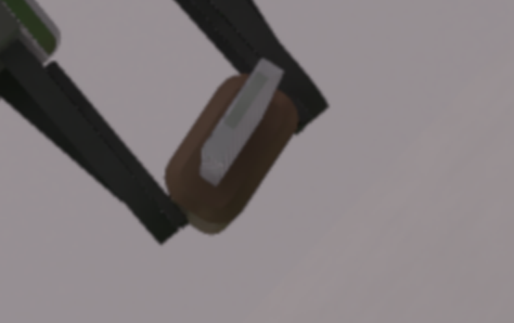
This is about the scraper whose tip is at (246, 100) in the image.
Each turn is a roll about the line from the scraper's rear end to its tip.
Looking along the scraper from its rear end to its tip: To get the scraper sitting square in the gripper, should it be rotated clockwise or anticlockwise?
anticlockwise
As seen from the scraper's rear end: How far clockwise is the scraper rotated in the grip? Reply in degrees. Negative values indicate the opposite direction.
16
